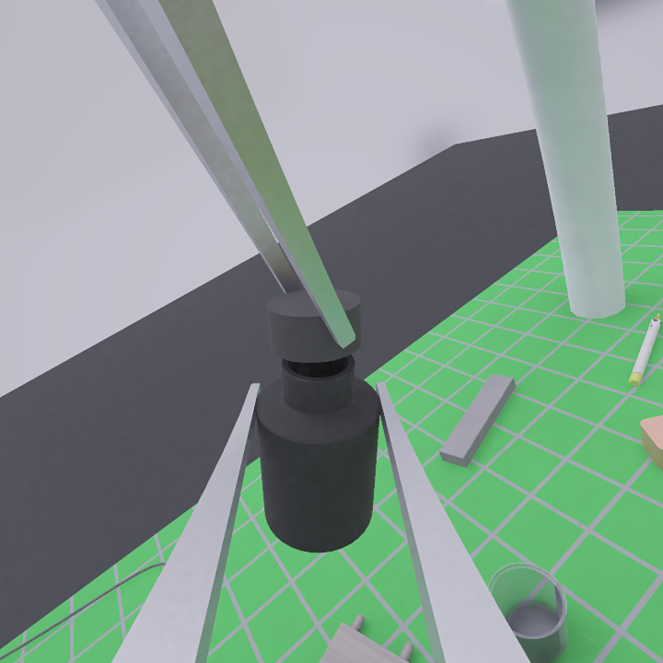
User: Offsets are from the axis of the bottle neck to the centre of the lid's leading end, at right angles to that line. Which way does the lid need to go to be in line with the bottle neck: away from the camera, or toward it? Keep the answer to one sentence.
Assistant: It needs to go toward the camera.
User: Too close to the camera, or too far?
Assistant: Too far.
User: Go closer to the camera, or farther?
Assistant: Closer.
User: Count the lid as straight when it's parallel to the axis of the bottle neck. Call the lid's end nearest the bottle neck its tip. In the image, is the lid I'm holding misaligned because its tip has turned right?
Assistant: Yes
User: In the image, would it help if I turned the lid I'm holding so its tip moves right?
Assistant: No
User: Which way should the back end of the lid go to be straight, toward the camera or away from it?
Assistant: Toward the camera, by 6.6°.
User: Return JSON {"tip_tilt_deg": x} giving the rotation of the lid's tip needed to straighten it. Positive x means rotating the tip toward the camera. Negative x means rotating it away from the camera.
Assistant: {"tip_tilt_deg": -6.6}
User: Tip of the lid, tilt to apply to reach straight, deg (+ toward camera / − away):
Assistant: -6.6°
